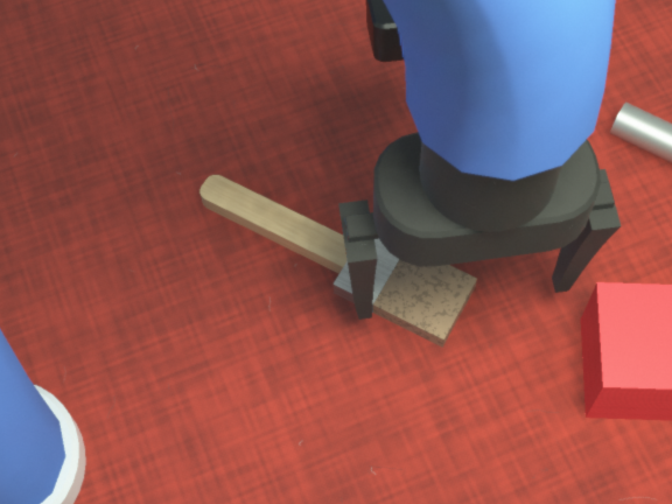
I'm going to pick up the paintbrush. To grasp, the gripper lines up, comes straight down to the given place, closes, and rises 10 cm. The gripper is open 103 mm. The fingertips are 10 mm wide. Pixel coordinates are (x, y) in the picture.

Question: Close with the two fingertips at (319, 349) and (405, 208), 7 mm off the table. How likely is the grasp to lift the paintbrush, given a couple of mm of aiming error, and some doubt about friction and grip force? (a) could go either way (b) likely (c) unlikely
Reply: b
